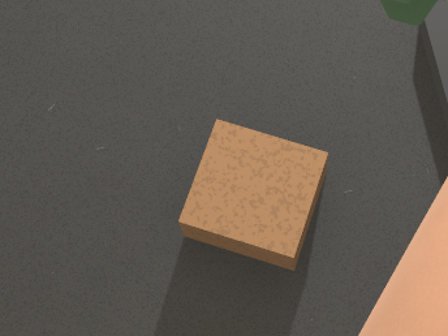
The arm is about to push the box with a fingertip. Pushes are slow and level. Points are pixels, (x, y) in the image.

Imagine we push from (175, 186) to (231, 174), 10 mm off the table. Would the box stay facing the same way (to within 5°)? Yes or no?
No
